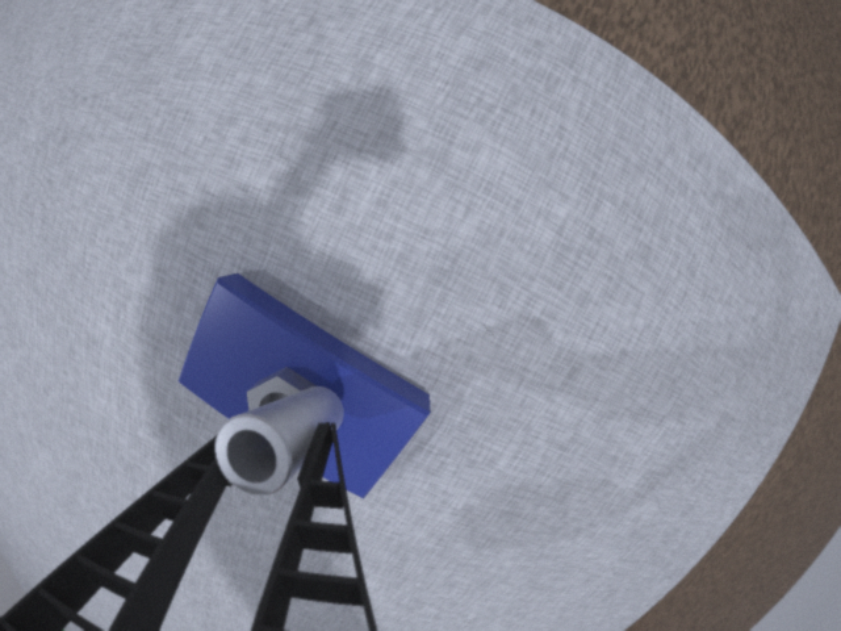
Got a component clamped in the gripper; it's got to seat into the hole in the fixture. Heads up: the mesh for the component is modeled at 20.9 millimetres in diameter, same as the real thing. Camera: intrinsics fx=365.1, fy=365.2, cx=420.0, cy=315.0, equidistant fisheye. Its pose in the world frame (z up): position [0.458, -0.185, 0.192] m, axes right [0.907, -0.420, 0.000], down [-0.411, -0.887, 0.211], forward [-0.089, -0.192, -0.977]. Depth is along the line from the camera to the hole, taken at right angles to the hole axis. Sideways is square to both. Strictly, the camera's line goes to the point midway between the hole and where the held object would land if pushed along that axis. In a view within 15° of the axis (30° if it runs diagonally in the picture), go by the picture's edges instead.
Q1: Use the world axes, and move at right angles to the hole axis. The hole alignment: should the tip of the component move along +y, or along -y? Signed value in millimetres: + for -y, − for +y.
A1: -4.1

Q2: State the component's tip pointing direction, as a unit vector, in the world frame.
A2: [-0.14, -0.26, -0.96]

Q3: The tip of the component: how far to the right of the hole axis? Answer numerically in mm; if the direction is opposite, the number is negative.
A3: 12.8

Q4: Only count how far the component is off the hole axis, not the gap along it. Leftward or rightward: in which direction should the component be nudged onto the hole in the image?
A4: Leftward

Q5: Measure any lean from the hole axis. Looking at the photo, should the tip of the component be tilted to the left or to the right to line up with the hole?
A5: To the left.

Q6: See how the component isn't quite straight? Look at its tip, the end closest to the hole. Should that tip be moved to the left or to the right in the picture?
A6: Left

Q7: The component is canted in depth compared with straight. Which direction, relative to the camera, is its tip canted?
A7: Away from the camera

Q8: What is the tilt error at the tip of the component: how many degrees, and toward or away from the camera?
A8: 15° away from the camera

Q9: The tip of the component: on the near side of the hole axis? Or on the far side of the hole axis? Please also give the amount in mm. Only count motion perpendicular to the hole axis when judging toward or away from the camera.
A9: Near side, 14.4 mm

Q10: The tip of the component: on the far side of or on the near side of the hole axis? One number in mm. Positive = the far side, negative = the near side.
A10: -14.4

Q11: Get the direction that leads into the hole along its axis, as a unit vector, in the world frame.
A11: [0.00, 0.00, -1.00]
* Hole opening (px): (280, 414)
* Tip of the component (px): (318, 411)
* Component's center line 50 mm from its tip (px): (274, 441)
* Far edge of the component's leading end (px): (305, 430)
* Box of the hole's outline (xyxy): [258, 392, 303, 435]
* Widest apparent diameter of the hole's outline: 49 px
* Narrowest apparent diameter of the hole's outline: 38 px
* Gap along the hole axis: 3.2 mm
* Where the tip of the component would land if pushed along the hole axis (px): (320, 408)
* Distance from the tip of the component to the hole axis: 19.3 mm
